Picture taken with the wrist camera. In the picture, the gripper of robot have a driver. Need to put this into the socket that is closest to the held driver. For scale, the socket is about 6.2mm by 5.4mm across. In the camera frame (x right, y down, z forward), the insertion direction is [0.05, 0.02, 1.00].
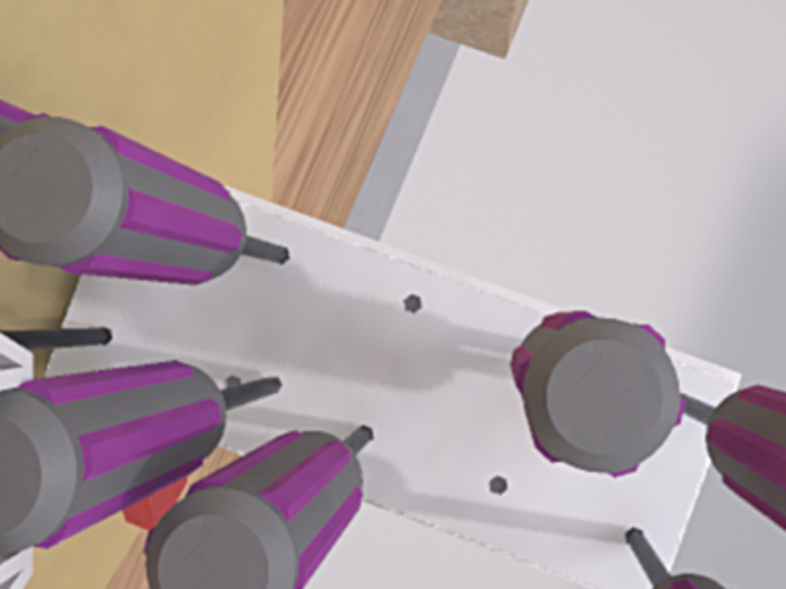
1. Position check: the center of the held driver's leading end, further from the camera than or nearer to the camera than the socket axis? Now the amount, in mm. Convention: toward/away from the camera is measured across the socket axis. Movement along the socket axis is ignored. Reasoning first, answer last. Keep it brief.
Leading end at x=273, y=384, socket at x=232, y=385
Gap along the axis ≈ 6.5 mm
Pushed straight in, it lands at x=279, y=382
Its miss has a component of 45.5 px nearer to the camera
Scale that way ≈ 3.31 px/mm
Offset = 45.5 / 3.31 = 13.7 mm
Answer: Nearer, 13.7 mm
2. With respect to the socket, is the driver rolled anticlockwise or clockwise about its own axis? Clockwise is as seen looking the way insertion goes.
Anticlockwise
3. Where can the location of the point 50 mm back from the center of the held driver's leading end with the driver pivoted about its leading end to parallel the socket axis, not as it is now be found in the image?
x=219, y=401
